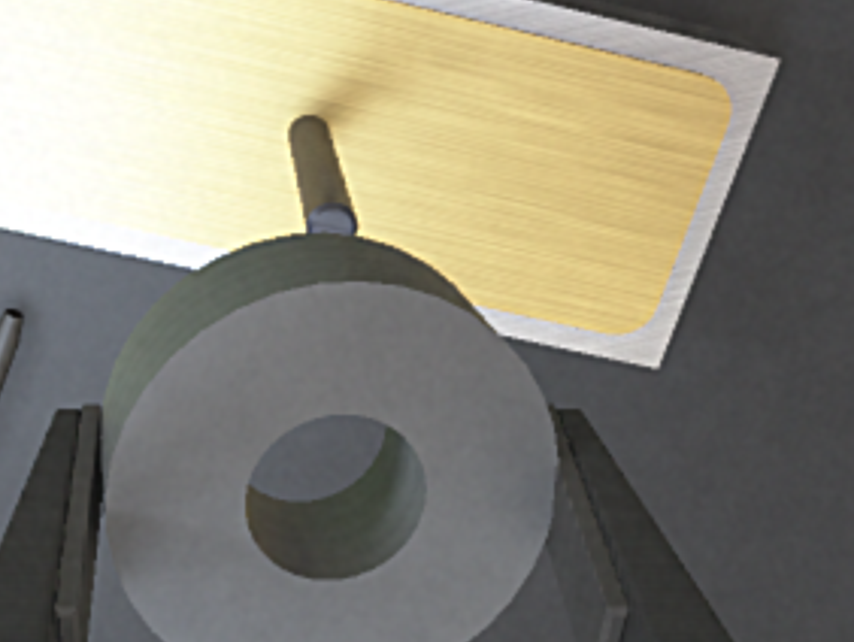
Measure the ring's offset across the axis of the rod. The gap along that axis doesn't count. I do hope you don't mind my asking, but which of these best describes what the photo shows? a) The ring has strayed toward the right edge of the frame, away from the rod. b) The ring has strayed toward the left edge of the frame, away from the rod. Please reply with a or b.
b
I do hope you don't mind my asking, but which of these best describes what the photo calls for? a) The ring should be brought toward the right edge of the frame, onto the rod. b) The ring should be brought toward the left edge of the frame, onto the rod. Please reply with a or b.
a
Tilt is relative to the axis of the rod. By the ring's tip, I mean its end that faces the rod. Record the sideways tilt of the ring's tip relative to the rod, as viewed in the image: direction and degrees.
Left, 8°
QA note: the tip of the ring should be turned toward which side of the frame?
Right
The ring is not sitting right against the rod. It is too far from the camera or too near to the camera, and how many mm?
Too near to the camera, by 7 mm.
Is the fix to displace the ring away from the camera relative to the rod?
Yes
